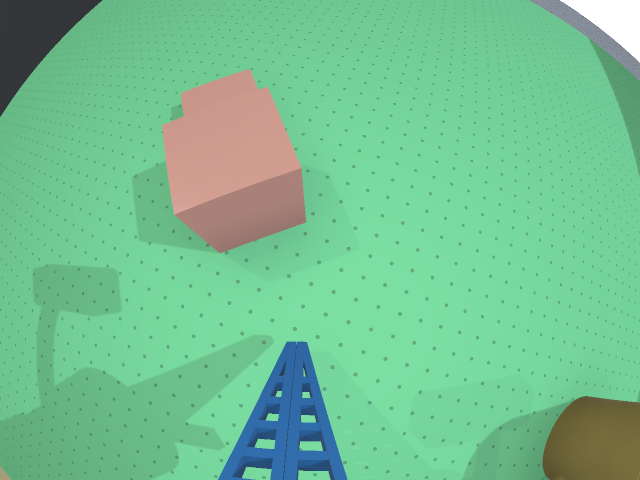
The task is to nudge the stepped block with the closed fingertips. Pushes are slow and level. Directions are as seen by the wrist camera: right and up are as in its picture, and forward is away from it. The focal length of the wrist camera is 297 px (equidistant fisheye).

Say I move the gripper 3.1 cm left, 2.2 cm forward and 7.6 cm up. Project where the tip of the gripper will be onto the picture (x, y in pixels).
[242, 187]

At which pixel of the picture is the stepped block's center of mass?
[234, 156]

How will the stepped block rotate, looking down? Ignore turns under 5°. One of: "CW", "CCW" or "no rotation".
no rotation

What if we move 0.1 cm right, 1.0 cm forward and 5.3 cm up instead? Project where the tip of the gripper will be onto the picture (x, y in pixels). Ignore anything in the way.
[299, 229]

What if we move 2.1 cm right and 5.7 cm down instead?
[340, 441]

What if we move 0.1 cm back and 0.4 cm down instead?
[297, 353]

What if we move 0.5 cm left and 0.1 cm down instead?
[286, 346]
